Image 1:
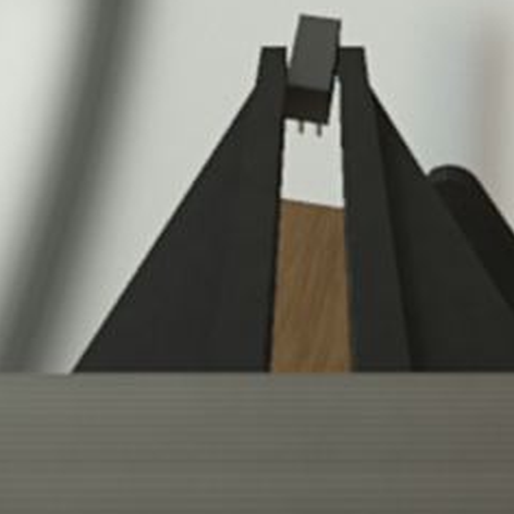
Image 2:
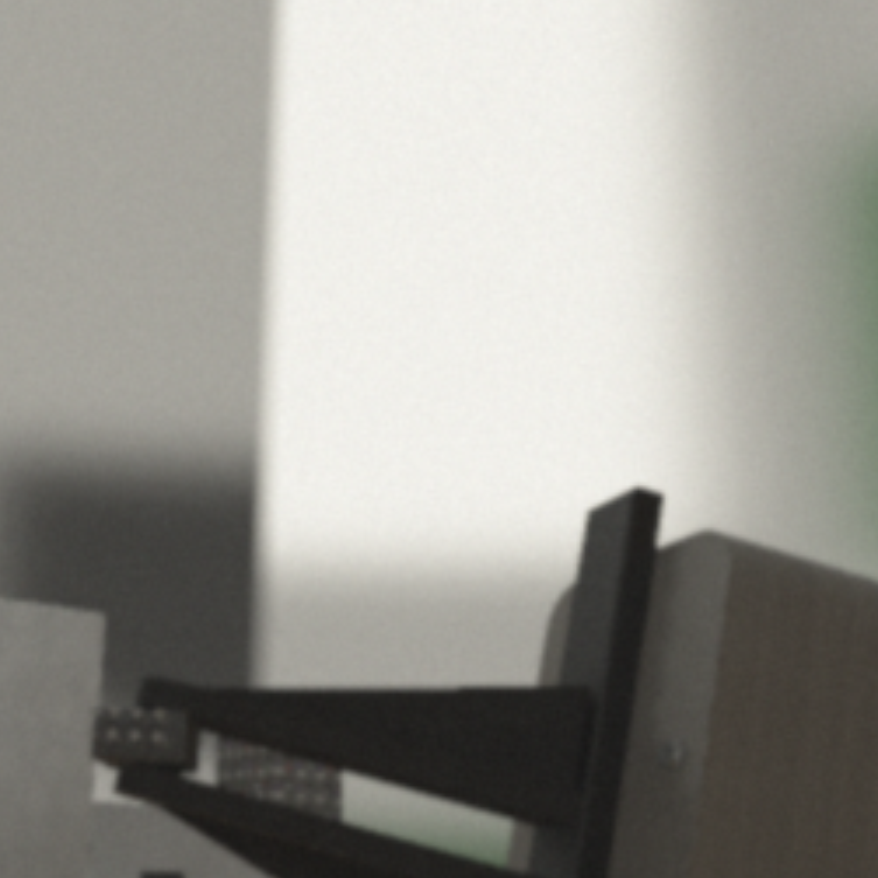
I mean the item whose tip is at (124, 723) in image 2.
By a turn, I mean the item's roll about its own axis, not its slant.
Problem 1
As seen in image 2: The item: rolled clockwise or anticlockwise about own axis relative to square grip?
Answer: anticlockwise
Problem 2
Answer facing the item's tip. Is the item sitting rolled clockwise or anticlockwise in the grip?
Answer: anticlockwise
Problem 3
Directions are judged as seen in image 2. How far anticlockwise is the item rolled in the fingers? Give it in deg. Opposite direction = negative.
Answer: +9
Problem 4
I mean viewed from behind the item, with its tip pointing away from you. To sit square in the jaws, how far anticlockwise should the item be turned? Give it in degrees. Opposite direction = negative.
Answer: +9
